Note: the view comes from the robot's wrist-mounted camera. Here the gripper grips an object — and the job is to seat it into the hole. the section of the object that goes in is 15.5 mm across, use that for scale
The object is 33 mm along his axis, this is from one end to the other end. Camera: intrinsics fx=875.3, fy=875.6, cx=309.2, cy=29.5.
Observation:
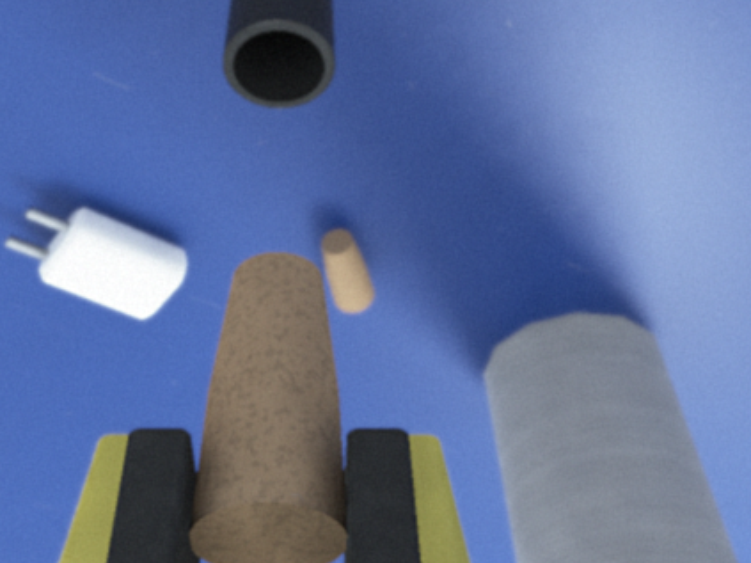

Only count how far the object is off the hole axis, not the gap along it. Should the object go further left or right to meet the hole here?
left

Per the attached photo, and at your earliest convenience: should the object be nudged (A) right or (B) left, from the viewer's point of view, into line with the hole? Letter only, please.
B

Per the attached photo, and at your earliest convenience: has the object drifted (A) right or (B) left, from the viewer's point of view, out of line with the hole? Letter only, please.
A

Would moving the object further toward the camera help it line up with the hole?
Yes

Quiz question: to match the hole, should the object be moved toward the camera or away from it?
Toward it
